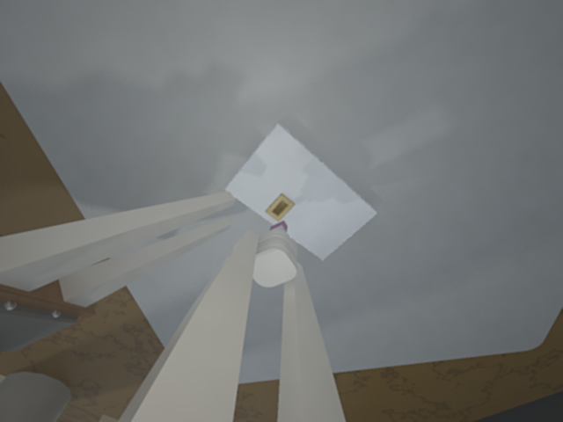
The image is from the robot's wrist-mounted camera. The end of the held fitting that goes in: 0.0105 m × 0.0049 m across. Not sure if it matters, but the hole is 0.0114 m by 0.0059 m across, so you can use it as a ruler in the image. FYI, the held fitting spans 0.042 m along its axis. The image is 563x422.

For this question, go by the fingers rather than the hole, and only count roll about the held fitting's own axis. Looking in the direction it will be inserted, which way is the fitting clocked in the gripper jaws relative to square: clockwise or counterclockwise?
Clockwise

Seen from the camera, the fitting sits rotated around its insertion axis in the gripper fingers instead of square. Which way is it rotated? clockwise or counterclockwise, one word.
clockwise

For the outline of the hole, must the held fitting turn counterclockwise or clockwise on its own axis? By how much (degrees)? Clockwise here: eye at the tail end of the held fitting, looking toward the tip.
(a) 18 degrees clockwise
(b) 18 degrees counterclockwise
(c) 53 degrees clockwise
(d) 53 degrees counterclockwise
b

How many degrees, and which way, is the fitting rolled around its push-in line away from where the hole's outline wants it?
18° clockwise.

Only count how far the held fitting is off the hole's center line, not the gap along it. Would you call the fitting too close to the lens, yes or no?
No

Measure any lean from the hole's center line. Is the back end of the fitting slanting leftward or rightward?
It slants leftward.

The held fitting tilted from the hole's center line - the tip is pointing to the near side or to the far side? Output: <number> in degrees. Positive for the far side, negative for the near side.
-1
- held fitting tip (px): (279, 225)
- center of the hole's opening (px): (280, 208)
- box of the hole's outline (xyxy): [272, 201, 288, 216]
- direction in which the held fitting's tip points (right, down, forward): [0.10, -0.47, 0.88]
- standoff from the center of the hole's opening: 20 mm
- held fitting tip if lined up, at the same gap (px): (280, 222)
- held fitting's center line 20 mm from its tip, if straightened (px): (279, 243)
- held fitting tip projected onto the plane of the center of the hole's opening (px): (278, 211)
